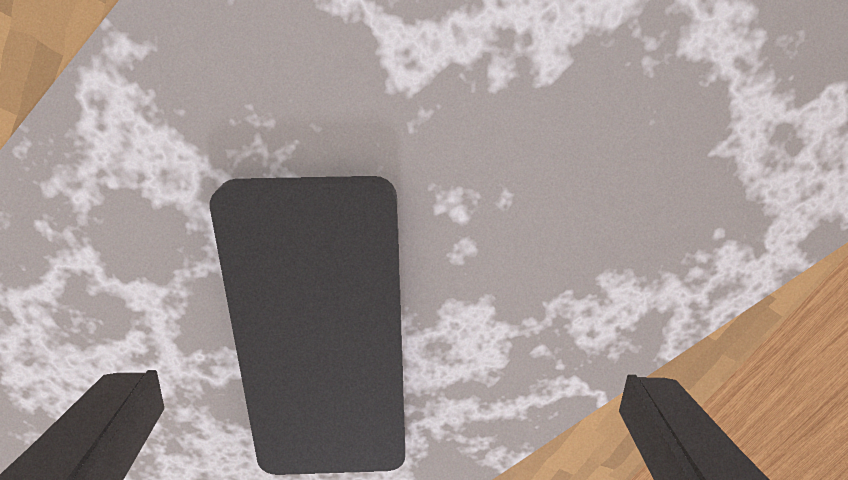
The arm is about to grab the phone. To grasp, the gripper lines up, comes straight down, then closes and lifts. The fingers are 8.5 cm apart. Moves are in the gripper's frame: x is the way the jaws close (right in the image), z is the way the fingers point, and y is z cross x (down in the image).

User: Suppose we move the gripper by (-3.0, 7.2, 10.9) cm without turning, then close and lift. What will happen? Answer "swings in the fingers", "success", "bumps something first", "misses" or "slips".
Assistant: misses

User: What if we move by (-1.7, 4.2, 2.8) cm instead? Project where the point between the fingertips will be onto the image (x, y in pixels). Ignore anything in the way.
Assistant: (330, 444)

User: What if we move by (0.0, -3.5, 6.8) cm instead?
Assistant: (401, 122)
